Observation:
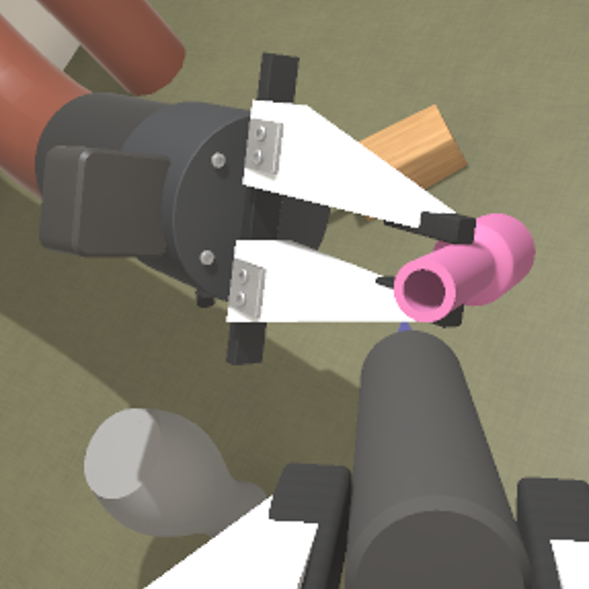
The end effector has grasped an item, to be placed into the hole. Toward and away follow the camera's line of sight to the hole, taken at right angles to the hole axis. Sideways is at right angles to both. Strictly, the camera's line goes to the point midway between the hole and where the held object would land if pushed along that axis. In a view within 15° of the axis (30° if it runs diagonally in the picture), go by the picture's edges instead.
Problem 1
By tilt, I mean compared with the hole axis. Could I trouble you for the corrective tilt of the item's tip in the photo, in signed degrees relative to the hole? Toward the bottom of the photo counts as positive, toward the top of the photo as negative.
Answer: +10°

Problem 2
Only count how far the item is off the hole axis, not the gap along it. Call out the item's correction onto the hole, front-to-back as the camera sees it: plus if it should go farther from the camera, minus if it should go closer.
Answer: +2.0 mm

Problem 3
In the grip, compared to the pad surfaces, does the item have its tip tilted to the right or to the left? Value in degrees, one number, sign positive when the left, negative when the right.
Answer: +4

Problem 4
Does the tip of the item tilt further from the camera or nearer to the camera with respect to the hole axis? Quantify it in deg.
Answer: 16 degrees further
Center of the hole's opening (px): (424,290)
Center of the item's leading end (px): (404,325)
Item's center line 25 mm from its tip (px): (407,351)
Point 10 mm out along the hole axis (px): (412,297)
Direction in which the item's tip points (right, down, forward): [0.08, -0.06, 0.99]
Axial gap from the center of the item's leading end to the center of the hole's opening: 29.8 mm
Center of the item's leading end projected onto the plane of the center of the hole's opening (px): (440,303)
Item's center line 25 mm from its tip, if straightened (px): (366,349)
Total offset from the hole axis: 4.9 mm
